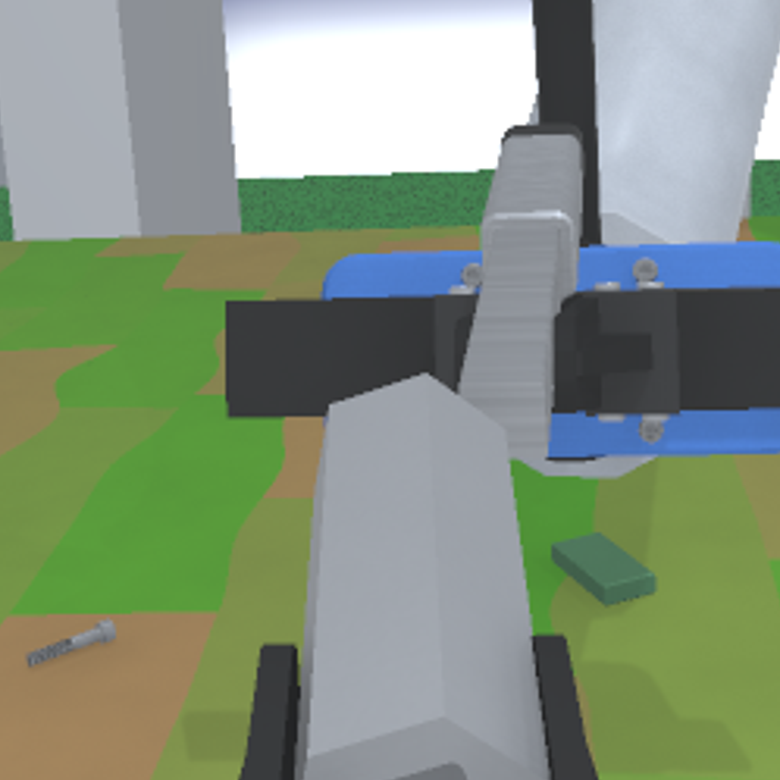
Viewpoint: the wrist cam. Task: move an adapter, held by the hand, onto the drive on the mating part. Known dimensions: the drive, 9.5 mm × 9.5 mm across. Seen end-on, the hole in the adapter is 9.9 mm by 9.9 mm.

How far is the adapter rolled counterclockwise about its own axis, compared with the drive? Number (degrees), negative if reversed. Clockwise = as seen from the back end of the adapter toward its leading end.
+15
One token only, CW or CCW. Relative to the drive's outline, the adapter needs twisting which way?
CW
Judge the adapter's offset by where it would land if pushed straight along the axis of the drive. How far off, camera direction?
2 mm too far from the camera.
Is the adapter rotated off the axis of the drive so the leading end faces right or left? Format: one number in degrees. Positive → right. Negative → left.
-9
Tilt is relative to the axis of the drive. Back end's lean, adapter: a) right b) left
a
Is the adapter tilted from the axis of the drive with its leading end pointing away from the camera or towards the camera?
towards
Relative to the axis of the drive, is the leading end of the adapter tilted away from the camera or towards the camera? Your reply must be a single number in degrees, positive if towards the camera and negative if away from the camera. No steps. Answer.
+4
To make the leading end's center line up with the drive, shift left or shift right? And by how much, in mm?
right, 9 mm
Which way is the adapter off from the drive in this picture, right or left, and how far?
Left, 9 mm
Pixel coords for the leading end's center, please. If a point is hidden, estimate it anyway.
(408, 458)
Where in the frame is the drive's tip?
(503, 421)
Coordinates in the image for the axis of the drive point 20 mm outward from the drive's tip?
(488, 513)
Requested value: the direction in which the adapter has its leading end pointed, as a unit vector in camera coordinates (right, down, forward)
[-0.03, -0.42, 0.91]
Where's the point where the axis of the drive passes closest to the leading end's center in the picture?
(497, 459)
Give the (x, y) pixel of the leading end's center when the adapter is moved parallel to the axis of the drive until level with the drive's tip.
(419, 419)
